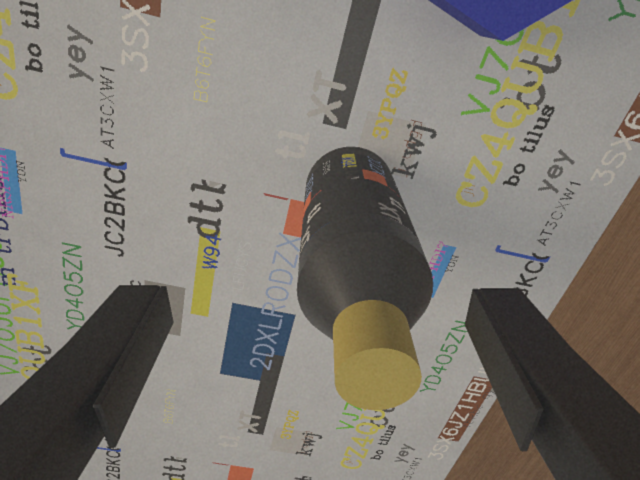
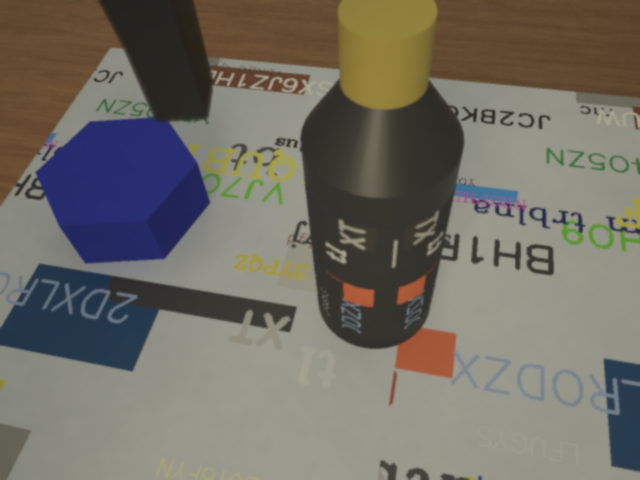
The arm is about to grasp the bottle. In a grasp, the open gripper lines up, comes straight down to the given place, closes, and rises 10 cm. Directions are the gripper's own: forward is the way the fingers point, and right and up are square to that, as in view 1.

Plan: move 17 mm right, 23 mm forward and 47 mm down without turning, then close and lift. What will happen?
It's held firmly, and lifts cleanly.

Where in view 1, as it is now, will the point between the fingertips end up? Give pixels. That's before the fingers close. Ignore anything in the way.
(370, 375)

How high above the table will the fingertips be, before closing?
157 mm
